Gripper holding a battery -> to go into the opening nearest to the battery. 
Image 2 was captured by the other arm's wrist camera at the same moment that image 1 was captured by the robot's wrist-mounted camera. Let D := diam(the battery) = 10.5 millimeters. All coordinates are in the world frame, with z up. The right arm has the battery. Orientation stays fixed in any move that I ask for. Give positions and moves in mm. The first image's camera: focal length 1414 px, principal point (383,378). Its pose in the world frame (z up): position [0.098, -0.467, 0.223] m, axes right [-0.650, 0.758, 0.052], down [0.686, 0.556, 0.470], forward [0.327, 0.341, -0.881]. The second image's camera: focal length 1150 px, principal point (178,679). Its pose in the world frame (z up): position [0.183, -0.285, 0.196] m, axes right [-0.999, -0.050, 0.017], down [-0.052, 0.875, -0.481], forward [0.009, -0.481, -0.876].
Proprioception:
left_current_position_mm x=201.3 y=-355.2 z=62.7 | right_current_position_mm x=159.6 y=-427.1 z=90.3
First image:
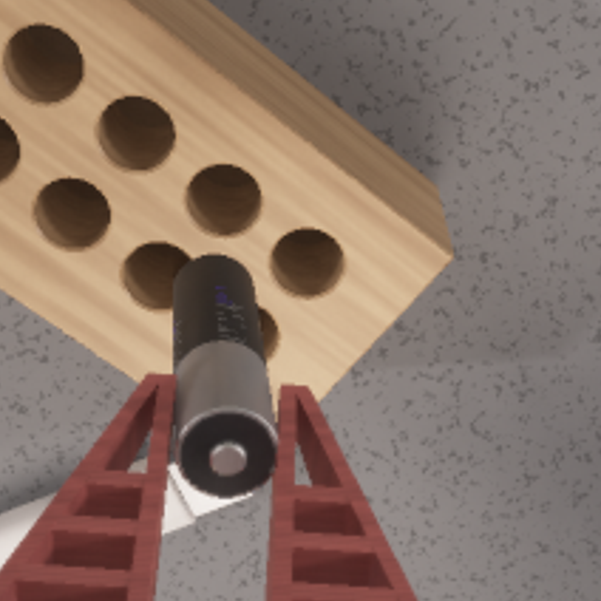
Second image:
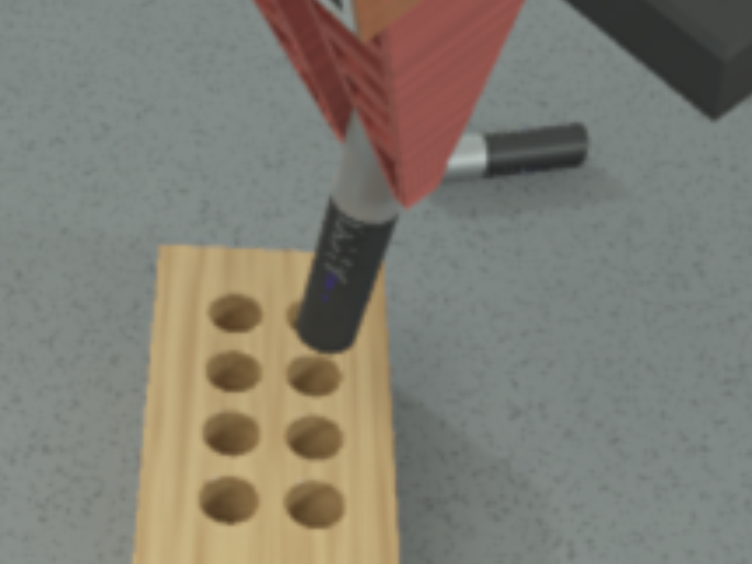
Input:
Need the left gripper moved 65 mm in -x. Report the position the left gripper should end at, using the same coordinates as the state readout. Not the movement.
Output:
x=136.3 y=-355.2 z=62.7
